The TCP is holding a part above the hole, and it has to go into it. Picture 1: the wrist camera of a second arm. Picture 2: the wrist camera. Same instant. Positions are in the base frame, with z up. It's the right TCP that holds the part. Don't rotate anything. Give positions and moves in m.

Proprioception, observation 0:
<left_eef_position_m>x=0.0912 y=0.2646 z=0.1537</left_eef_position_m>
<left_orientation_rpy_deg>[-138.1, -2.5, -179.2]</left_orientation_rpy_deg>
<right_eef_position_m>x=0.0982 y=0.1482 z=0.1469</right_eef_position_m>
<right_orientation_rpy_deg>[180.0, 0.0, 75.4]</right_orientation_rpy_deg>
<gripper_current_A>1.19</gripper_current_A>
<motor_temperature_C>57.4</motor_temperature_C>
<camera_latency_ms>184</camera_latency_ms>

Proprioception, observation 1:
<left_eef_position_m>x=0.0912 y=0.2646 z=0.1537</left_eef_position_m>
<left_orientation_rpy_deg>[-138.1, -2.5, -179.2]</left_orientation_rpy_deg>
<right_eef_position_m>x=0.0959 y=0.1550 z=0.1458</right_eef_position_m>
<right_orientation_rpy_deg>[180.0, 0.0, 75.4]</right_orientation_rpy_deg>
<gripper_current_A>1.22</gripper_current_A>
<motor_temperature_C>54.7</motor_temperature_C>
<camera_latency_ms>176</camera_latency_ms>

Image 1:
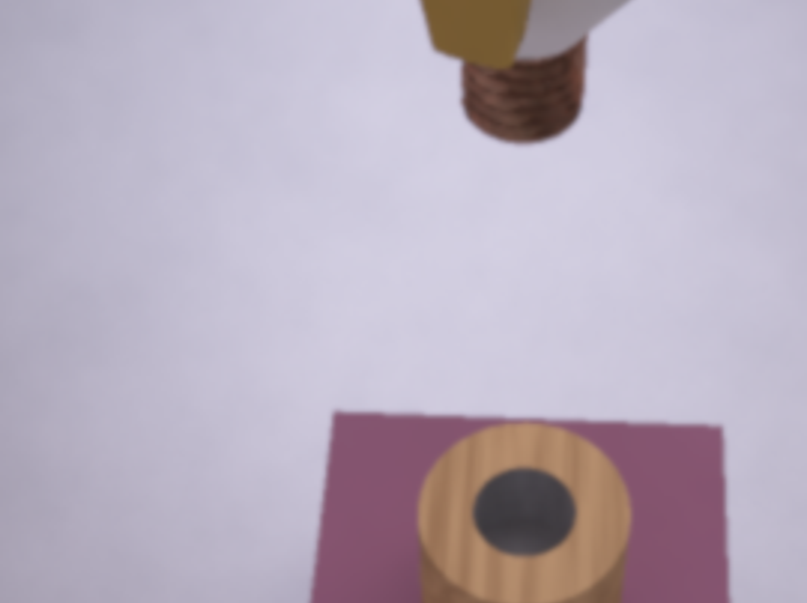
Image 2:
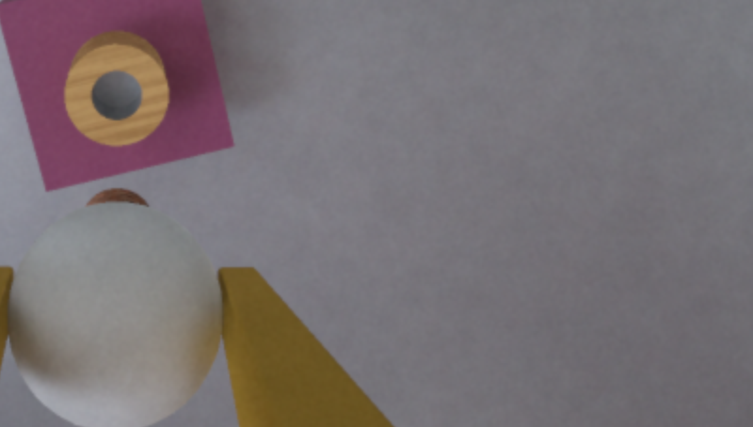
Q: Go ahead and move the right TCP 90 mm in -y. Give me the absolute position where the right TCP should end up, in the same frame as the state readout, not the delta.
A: x=0.0959 y=0.0650 z=0.1458
